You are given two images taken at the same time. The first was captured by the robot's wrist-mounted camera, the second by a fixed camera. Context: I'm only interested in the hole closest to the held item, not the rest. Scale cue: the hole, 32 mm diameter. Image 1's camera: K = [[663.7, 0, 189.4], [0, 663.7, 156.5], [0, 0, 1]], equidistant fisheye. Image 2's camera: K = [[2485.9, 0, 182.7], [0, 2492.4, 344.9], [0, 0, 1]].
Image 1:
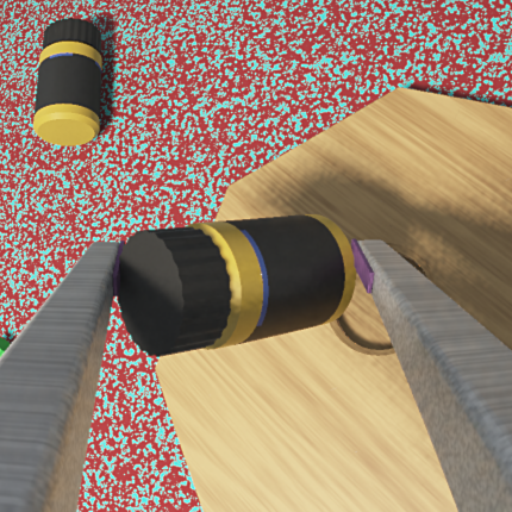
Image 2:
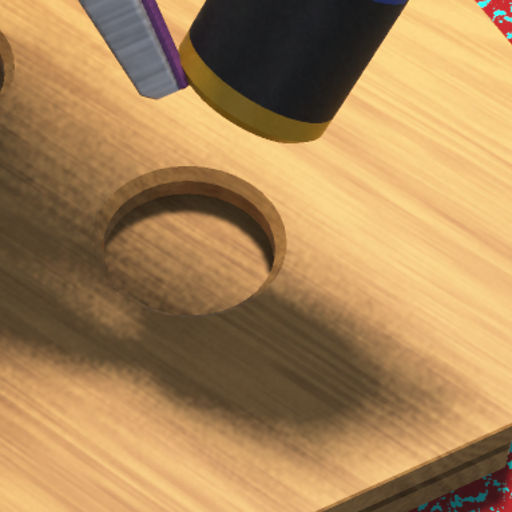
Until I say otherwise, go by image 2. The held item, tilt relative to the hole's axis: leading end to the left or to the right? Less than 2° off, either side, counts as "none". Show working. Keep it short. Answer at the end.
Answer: Leading end at x=246, y=98
10 mm back along its center line: x=275, y=51
If it were straight, that would be at x=248, y=57
The difference has a component of 26.1 px to the right
At about 5.9 px/mm, that's 26.1 / 5.9 = 4.4 mm
Its back end leans asin(4.4 / 10) = 26° that way, so its leading end points to the left
So: Left

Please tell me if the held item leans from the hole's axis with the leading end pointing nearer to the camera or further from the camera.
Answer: Nearer

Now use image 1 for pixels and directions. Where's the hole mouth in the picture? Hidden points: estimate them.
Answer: x=380, y=298

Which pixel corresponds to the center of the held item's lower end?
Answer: x=319, y=268

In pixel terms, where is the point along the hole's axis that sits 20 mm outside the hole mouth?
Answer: x=367, y=285

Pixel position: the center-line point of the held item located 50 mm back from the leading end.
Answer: x=156, y=292

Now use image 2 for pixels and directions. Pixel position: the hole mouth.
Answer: x=189, y=239

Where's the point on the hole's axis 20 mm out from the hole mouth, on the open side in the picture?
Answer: x=192, y=168

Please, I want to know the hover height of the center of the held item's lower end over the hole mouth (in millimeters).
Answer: 39.1 mm

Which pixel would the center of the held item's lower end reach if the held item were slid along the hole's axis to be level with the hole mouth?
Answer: x=237, y=242

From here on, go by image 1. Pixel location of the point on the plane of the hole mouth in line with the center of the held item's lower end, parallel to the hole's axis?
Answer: x=353, y=297

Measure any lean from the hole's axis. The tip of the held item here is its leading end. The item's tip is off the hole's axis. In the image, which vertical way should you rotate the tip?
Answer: Down

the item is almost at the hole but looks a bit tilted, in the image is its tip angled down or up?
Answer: its tip is angled up.

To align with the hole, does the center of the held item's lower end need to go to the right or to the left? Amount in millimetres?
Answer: Right, 8.6 mm

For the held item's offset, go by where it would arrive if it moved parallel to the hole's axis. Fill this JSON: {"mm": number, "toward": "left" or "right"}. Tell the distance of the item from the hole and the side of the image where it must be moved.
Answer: {"mm": 8.6, "toward": "right"}
